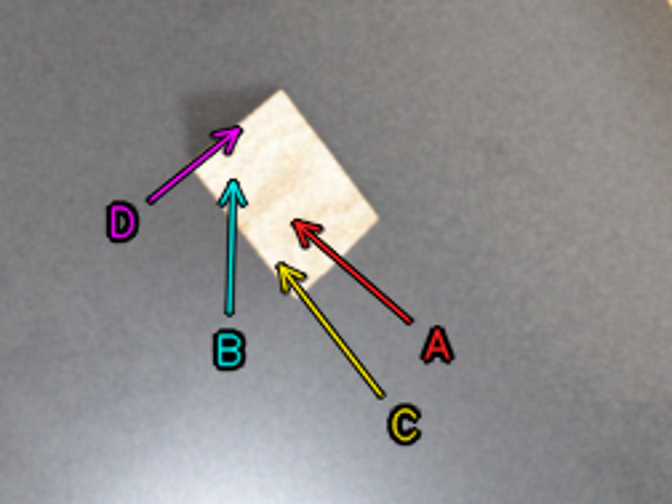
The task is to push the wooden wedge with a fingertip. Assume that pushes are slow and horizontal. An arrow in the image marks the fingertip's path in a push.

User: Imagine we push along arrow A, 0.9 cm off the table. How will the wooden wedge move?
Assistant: It slides along with almost no turn.
